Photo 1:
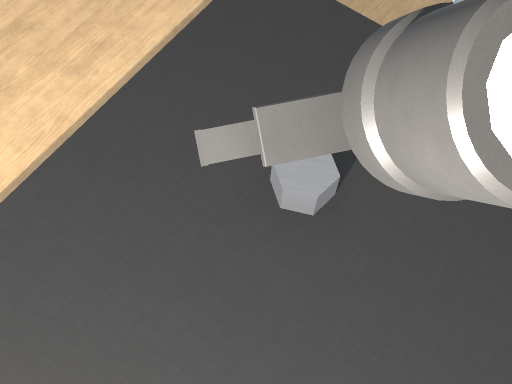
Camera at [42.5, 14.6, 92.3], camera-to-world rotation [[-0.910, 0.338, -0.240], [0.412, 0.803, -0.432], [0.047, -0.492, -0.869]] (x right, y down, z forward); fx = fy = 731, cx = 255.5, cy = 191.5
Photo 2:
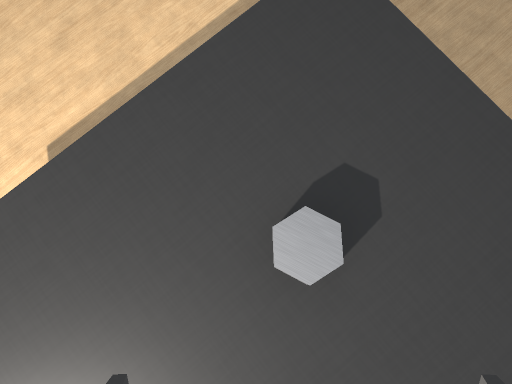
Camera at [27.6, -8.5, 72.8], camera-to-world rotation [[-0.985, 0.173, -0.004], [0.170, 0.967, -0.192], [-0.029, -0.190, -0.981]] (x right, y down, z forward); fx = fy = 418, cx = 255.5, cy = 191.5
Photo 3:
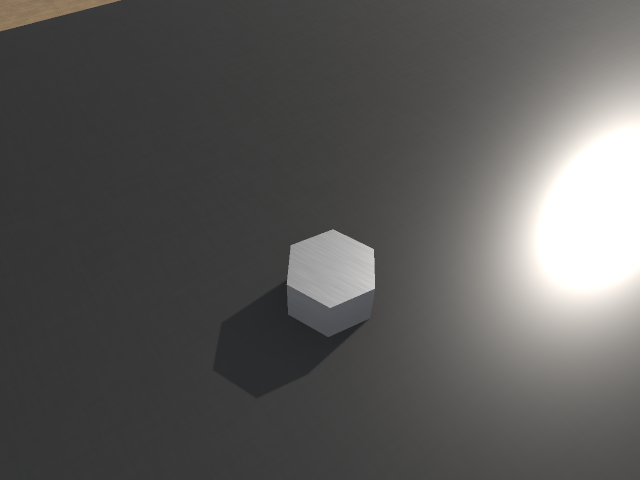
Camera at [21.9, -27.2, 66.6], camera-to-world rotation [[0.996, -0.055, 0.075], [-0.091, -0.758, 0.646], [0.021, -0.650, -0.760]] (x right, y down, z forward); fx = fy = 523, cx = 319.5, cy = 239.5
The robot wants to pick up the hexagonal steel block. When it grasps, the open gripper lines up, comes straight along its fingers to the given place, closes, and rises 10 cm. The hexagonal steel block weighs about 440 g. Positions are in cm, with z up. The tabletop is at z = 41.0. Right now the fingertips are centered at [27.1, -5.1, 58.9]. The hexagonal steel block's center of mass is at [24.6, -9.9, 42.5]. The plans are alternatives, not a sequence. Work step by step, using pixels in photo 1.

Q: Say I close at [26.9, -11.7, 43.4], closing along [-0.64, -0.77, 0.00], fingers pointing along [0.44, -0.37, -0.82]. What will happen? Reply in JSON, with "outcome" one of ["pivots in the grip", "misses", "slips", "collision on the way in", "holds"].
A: Open fingertips: [250, 222] and [285, 109]
Their height above the table: 2.4 cm
Way in: clear.
The fingers overlap it by 0.8 cm from their tips.
They meet a corner or a slope.
That's too steep for friction to hold.
Answer: {"outcome": "slips"}

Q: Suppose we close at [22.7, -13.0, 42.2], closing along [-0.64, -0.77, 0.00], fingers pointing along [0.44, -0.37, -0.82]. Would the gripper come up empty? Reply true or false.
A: Open fingertips: [291, 197] and [322, 91]
Their height above the table: 1.2 cm
Way in: a finger hits the hexagonal steel block at [312, 194].
Answer: true

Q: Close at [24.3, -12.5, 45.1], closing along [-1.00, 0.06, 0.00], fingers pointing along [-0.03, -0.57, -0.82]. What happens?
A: Open fingertips: [230, 152] and [359, 114]
Their height above the table: 4.1 cm
Way in: clear.
Between the pads: nothing. They close 1.8 cm to the side of it.
Answer: The fingers miss it, and close on air.
